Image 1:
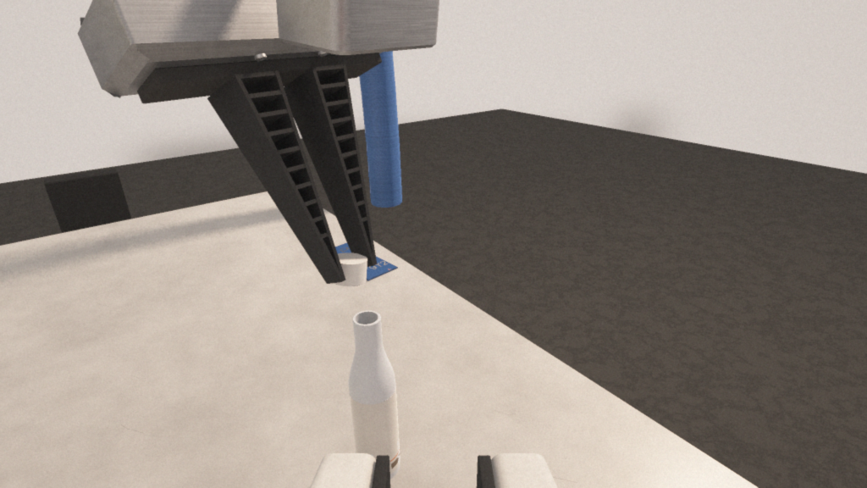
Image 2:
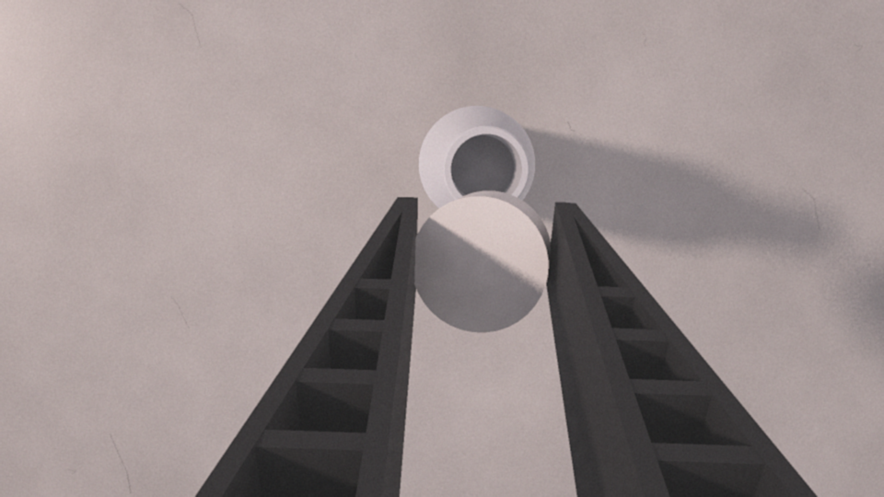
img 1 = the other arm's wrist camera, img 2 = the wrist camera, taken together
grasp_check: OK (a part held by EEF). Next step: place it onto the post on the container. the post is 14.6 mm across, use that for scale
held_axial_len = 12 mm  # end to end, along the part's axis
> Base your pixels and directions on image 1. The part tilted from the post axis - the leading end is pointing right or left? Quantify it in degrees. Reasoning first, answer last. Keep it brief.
Leading end at (348, 280)
10 mm back along its center line: (349, 261)
If it were straight, that would be at (346, 262)
The difference has a component of 2.5 px right
At about 2.0 px/mm, that's 2.5 / 2.0 = 1.2 mm
Its tail end leans asin(1.2 / 10) = 7° that way, so its leading end points left
So: left, 7 degrees
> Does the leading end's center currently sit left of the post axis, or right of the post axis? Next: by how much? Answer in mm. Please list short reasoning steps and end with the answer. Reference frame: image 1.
Leading end at (348, 280), post at (366, 317)
Gap along the axis ≈ 18.3 mm
Pushed straight on, it lands at (351, 310)
Its miss has a component of 14.3 px left
Scale that way ≈ 1.93 px/mm
Offset = 14.3 / 1.93 = 7.4 mm
So: left, 7.4 mm
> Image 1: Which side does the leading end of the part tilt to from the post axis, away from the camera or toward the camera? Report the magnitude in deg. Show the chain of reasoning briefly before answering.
If it were straight, the part would be seen about 62° from end-on
It's seen about 69° from end-on
Its tail end leans 69 - 62 = 7° away from the camera, so its leading end points toward the camera
So: toward, 7 degrees
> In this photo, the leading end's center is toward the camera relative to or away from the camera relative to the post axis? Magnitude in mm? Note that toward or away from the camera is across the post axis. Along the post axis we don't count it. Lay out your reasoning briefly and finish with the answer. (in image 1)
Leading end at (348, 280), post at (366, 317)
Gap along the axis ≈ 18.3 mm
Pushed straight on, it lands at (351, 310)
Its miss has a component of 9.1 px away from the camera
Scale that way ≈ 1.03 px/mm
Offset = 9.1 / 1.03 = 8.8 mm
So: away, 8.8 mm
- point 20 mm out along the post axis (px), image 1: (363, 284)
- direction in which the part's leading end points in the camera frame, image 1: [-0.09, 0.95, 0.29]
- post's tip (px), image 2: (486, 169)
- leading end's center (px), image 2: (489, 252)
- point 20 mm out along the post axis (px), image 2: (493, 173)
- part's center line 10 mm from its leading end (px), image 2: (480, 263)
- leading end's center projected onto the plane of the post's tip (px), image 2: (483, 237)
